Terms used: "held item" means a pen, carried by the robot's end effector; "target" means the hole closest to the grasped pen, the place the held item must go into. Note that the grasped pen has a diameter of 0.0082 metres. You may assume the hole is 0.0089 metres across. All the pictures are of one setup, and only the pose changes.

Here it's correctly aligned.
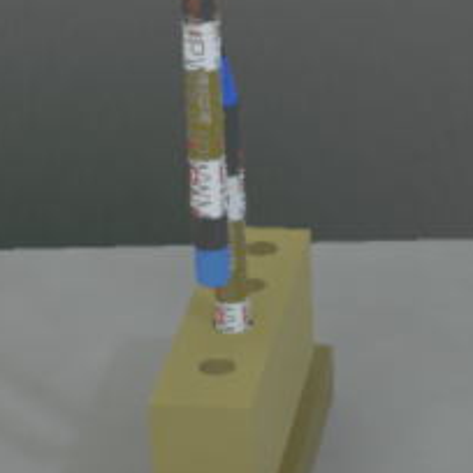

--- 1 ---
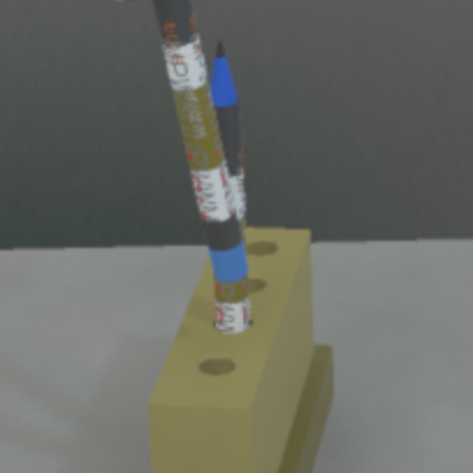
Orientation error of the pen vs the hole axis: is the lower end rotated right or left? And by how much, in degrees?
8 degrees right

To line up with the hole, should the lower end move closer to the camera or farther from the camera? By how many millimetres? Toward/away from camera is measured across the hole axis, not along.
2.0 mm closer
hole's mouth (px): (217, 365)

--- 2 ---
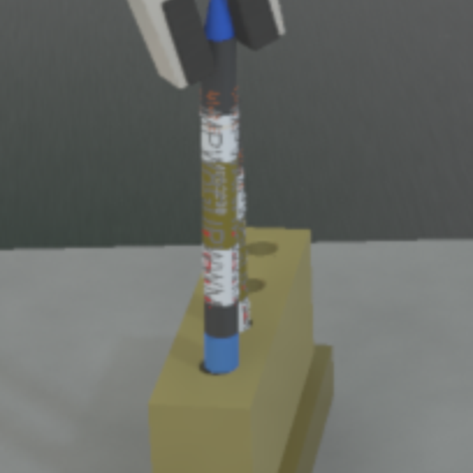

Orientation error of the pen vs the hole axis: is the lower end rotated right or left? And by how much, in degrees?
2 degrees left

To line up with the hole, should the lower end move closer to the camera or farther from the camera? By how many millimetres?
1.9 mm farther
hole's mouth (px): (217, 365)

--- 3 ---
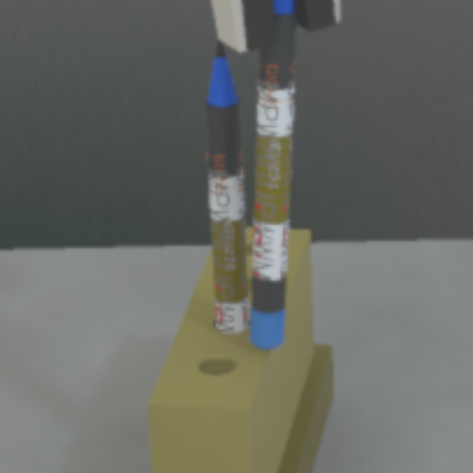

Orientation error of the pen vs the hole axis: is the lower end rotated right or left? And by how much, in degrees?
4 degrees left

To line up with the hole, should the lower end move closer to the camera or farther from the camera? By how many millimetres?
6.3 mm closer
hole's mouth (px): (217, 365)

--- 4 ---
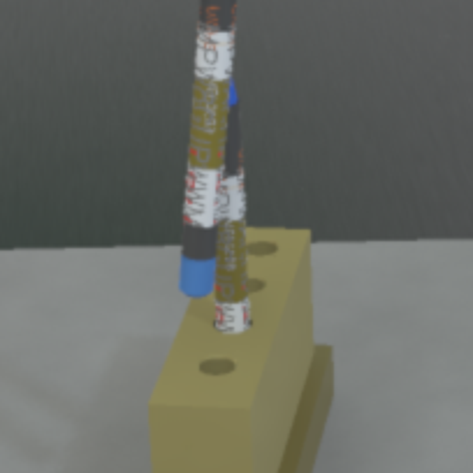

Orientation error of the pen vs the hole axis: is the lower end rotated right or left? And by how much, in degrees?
7 degrees left

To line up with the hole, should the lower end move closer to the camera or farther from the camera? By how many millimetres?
2.7 mm closer
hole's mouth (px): (217, 365)

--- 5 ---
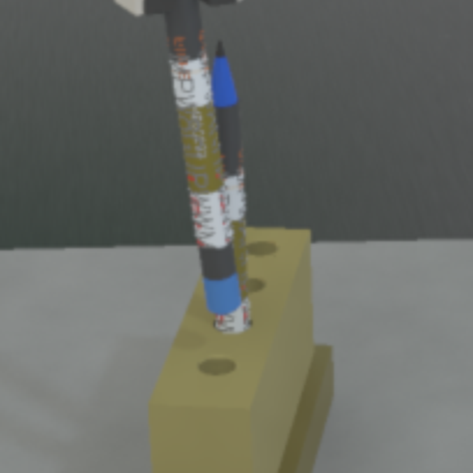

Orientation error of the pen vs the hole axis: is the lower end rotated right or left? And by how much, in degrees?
5 degrees right

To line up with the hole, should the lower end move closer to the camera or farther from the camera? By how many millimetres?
2.8 mm closer
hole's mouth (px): (217, 365)

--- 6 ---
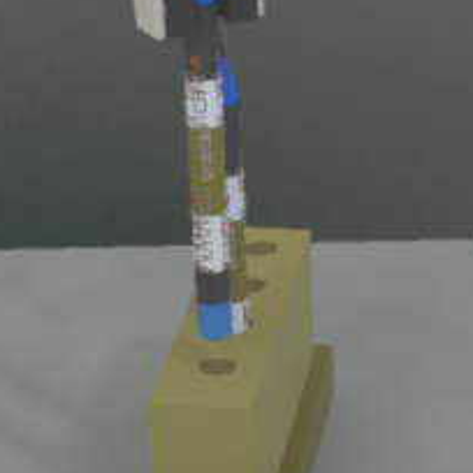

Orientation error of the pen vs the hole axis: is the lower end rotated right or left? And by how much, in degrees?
0 degrees

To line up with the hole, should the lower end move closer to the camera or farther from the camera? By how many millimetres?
0.1 mm farther
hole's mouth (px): (217, 365)

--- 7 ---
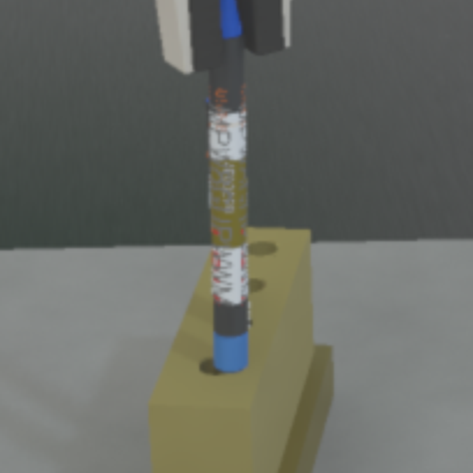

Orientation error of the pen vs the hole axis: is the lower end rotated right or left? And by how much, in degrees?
2 degrees left

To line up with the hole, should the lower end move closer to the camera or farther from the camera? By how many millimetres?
1.7 mm farther
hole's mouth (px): (217, 365)
